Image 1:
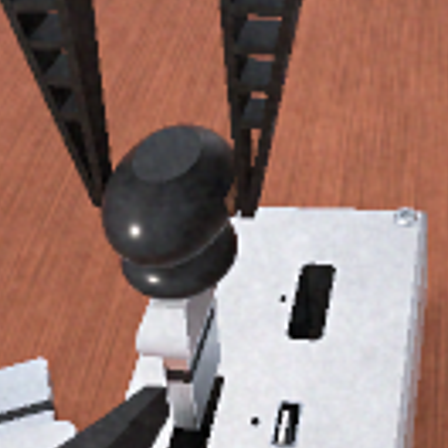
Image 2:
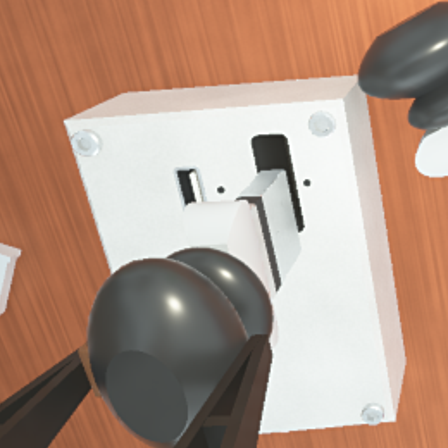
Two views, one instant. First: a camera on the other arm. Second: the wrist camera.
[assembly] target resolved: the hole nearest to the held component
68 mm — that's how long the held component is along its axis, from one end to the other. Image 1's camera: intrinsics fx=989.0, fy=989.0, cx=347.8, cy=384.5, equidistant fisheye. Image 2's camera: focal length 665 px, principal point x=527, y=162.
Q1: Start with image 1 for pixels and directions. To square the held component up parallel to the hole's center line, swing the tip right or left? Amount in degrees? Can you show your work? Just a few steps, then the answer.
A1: Tip at x=198, y=392
50 mm back along its center line: x=176, y=225
If it were straight, that would be at x=157, y=234
The difference has a component of 19.9 px right
At about 4.91 px/mm, that's 19.9 / 4.91 = 4.1 mm
Its rear end leans asin(4.1 / 50) = 5° that way, so its tip points left
=> Right, 5°
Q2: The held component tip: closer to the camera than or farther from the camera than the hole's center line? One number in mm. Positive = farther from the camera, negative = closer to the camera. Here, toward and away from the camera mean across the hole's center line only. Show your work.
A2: Image 1: tip at x=198, y=392, hole at x=195, y=418
Image 2: tip at x=282, y=210, hole at x=278, y=185
Let g be the gap along the axis, d the offset away from image 1's camera, and s the offset to the right in image 1
s ≈ 2.4 mm
In image 1 it looks 5.7 mm out along the axis: 0.64 g + 0.76 d - 0.01 s = 5.7
In image 2 it looks 4.9 mm across the axis (right is positive): 0.93 d - 0.36 s = 4.9
Solving: g = 1.6 mm, d = 6.2 mm
=> 6.2
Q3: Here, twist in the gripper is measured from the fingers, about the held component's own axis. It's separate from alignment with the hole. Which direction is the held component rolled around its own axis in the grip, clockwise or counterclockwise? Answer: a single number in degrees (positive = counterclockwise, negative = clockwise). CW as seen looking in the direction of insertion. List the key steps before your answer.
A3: Across its tip, its midline runs from x=187, y=391 to x=210, y=393
Square in the fingers, that would run from x=187, y=391 to x=210, y=393
So it's rolled about 0°
=> 0
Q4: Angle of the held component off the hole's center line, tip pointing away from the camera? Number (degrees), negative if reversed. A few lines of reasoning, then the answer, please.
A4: If it were straight, the held component would be seen about 42° from end-on
It's seen about 44° from end-on
Its rear end leans 44 - 42 = 2° farther from the camera, so its tip points closer to the camera
=> -2
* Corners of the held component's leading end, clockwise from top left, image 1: x=198, y=357, x=220, y=359, x=198, y=430, x=175, y=427
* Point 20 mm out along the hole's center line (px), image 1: x=179, y=362
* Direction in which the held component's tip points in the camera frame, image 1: [-0.01, 0.69, 0.73]
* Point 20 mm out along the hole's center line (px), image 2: x=253, y=216
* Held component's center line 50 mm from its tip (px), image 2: x=195, y=331
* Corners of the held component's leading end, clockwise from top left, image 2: x=262, y=170, x=285, y=169, x=301, y=249, x=280, y=249
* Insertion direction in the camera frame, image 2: [-0.06, -0.33, 0.94]
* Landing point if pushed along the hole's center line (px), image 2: x=284, y=208
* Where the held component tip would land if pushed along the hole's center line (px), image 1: x=199, y=396
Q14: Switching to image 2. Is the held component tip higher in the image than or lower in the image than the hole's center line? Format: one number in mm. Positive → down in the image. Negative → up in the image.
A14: 6.6
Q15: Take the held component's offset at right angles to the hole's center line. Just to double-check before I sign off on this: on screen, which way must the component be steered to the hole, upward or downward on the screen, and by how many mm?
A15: Upward, 6.6 mm
